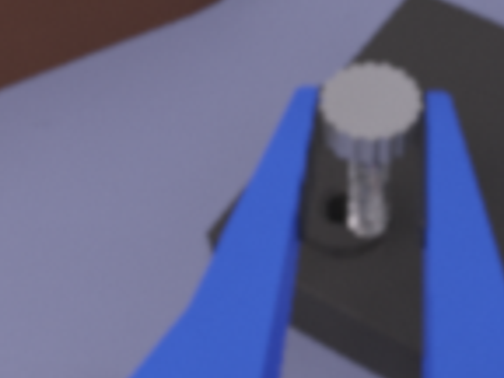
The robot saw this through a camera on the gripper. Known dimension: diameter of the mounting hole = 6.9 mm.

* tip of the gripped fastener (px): (368, 222)
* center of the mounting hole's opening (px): (343, 205)
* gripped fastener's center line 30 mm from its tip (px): (370, 105)
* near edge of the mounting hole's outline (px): (343, 222)
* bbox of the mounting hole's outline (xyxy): [323, 189, 362, 222]
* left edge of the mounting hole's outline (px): (323, 205)
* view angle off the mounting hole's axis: 33°
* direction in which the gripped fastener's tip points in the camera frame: [-0.06, 0.69, 0.72]
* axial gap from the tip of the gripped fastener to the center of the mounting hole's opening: 4.5 mm
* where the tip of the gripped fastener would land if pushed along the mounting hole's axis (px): (367, 236)
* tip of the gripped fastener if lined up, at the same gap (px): (342, 191)
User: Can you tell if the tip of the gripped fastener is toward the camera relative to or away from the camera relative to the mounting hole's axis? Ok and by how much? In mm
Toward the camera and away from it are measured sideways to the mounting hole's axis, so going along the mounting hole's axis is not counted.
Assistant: toward, 6.3 mm
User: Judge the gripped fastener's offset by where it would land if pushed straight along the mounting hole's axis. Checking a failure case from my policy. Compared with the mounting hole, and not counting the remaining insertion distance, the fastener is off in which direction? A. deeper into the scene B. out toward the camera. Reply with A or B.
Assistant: B
